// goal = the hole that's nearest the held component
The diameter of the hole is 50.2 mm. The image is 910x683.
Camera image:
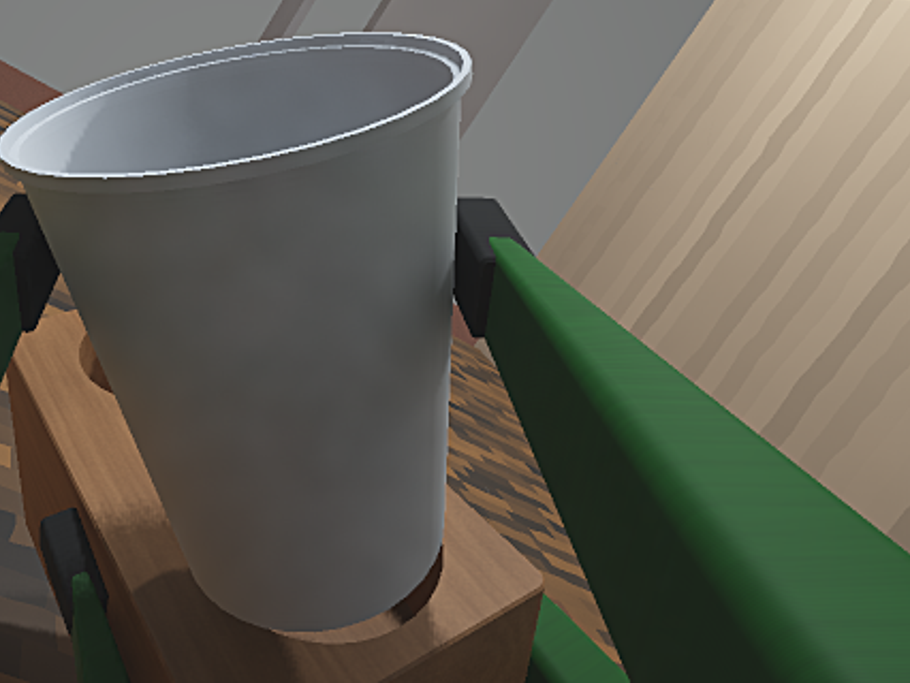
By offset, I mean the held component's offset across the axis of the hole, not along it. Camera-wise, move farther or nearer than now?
Farther

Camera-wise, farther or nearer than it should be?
Nearer

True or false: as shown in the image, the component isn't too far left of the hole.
False

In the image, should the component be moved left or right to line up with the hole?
Right

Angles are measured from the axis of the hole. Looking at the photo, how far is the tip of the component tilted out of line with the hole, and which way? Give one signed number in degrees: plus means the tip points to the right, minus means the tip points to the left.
11°

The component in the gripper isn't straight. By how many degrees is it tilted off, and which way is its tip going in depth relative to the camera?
2°, tip toward the camera
